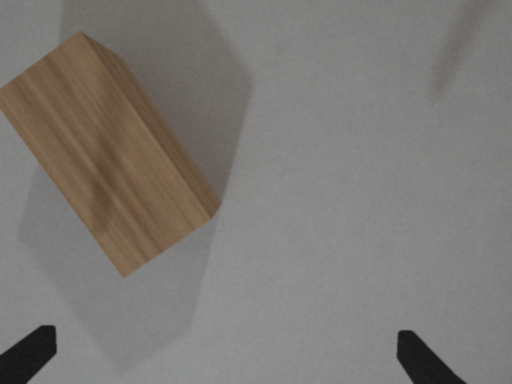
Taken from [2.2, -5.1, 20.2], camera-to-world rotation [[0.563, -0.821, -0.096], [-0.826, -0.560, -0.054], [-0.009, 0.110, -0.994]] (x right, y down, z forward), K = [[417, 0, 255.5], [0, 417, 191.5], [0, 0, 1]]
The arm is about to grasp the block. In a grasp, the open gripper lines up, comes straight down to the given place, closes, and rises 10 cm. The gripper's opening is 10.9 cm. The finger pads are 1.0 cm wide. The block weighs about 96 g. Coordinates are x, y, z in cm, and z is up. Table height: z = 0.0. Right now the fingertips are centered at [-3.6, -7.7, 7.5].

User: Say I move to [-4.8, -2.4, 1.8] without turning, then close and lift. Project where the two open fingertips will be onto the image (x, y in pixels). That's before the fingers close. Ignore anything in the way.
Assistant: [3, 239] and [243, 243]

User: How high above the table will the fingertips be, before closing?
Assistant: 1.8 cm

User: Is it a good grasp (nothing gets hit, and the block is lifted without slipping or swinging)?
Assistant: No.
